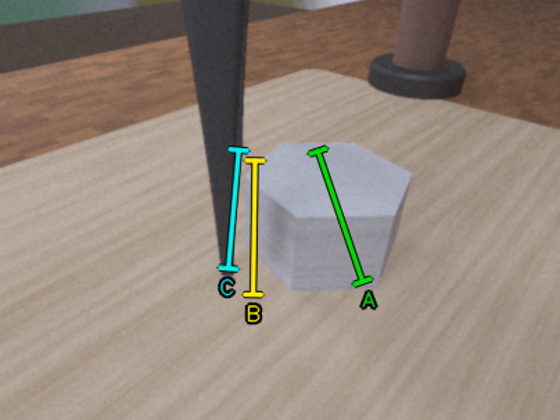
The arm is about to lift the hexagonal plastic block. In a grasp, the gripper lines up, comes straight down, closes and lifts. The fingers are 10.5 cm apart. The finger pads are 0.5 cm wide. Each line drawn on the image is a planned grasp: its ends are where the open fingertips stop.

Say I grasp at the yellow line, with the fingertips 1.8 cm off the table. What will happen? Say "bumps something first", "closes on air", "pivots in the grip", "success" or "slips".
slips
